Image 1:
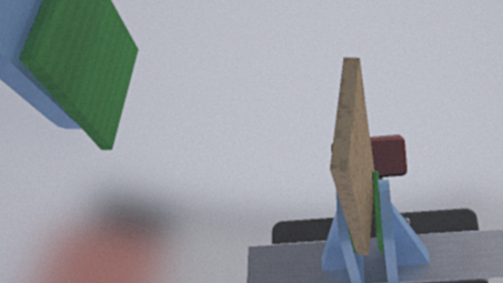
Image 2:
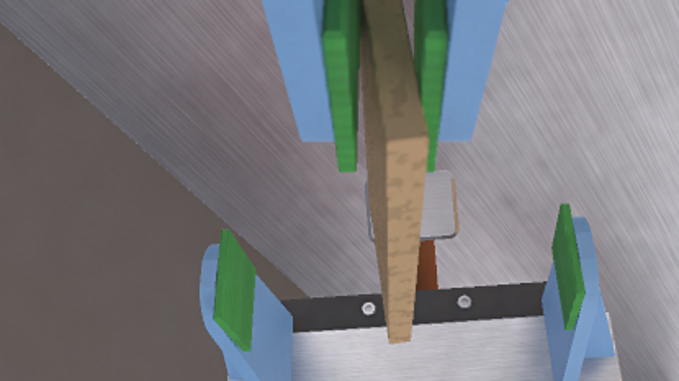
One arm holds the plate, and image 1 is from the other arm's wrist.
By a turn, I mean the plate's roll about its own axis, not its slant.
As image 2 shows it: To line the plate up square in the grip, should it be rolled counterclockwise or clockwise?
clockwise
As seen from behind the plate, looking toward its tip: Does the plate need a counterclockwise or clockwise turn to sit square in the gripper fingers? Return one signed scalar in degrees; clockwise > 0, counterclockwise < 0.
8
